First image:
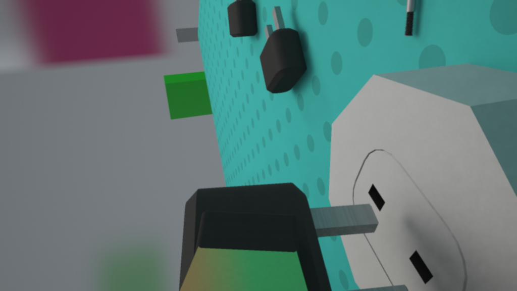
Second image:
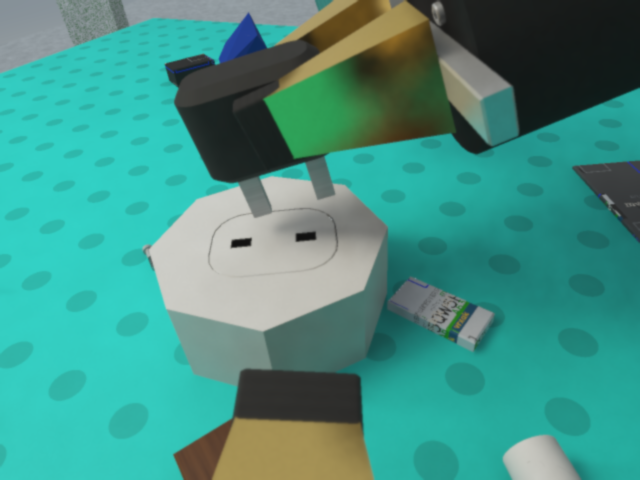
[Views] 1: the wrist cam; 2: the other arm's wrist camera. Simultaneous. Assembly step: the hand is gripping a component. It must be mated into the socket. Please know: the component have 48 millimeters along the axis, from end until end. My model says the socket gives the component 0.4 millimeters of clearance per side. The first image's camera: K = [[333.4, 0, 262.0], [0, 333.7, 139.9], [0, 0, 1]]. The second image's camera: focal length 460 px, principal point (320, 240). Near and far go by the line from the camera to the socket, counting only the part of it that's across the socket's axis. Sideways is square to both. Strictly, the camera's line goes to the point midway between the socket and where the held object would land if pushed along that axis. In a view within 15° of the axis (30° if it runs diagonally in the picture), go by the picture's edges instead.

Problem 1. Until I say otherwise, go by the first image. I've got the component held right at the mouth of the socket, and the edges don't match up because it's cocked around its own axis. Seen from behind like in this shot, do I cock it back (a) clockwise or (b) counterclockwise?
a
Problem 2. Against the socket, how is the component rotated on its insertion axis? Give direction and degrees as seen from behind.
Anticlockwise 4°
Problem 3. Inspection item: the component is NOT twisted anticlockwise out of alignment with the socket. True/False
False
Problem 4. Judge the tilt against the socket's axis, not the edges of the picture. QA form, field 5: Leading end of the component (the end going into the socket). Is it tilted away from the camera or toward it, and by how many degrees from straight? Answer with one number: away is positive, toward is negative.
-6°
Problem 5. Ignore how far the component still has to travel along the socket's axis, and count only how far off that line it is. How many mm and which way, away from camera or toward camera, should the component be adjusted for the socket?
8.4 mm away from the camera.
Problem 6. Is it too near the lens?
Yes
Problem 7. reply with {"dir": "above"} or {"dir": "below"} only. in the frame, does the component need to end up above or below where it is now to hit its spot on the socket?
{"dir": "above"}
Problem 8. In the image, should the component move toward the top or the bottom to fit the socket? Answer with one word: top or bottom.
top
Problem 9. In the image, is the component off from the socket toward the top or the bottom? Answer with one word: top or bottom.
bottom
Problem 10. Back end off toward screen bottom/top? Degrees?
Toward screen top, 9°
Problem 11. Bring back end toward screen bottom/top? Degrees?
Toward screen bottom, 9°
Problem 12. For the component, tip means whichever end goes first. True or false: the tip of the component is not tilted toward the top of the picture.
True
